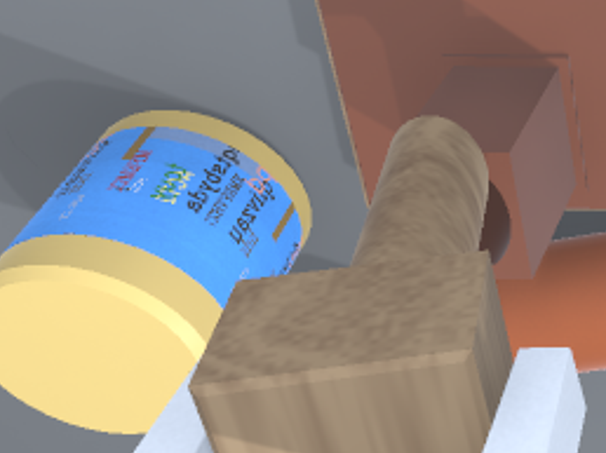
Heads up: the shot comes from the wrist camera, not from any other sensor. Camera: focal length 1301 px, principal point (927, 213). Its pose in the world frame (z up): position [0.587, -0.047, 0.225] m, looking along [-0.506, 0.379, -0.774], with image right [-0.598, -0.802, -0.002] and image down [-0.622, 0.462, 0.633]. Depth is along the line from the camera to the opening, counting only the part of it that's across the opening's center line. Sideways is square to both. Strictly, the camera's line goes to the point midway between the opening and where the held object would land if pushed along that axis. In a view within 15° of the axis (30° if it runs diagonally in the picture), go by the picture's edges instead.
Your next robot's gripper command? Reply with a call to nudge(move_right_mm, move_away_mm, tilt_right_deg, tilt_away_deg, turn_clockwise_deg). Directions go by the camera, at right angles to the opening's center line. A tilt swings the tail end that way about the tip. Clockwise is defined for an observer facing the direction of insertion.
nudge(7.4, 8.6, -9, 8, 2)

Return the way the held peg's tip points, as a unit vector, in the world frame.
[0.00, 0.26, -0.97]

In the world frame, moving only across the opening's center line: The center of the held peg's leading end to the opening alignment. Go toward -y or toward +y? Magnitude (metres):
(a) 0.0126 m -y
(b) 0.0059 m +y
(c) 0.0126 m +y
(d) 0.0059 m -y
b

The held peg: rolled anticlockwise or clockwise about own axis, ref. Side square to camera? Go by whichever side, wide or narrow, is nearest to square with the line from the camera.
anticlockwise

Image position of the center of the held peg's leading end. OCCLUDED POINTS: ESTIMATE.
(439, 171)

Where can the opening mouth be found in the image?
(463, 217)

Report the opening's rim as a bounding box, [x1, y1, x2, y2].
[415, 162, 510, 269]

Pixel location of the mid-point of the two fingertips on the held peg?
(398, 381)

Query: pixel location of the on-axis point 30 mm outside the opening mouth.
(405, 317)

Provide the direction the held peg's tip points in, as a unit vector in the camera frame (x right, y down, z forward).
[-0.20, -0.49, 0.85]

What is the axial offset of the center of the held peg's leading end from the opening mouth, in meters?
0.0033

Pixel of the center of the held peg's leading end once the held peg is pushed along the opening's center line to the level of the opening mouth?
(445, 161)
